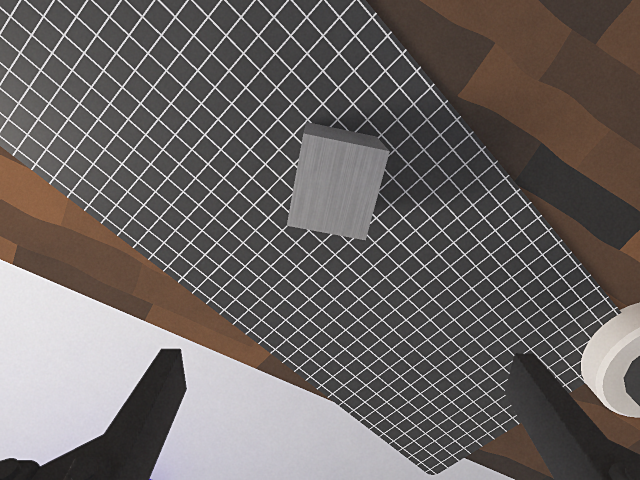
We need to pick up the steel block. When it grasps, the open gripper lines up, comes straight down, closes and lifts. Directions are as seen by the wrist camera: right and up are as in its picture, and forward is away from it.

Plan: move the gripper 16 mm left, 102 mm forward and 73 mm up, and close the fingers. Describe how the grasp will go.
It's held firmly, and lifts cleanly.

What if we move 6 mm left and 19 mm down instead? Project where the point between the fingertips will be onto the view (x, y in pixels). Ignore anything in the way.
[327, 436]

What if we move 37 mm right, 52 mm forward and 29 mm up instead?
[425, 262]

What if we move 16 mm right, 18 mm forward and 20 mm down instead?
[390, 414]

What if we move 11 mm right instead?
[386, 371]
